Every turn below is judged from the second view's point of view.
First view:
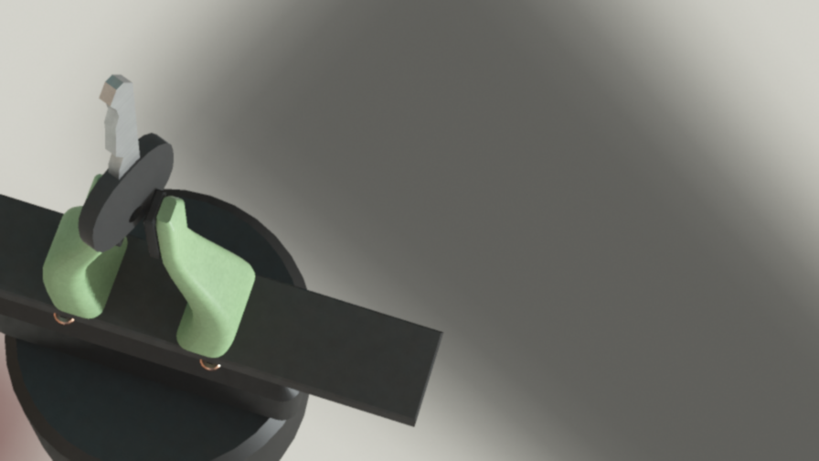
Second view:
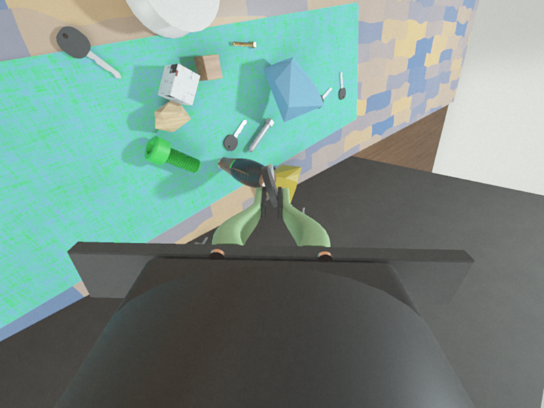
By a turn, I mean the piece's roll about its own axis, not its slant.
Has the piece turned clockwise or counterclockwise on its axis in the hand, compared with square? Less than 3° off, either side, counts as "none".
Counterclockwise
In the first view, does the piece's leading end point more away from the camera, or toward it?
Toward
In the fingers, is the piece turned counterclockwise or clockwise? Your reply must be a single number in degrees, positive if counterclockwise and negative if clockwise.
20
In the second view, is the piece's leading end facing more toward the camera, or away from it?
Away
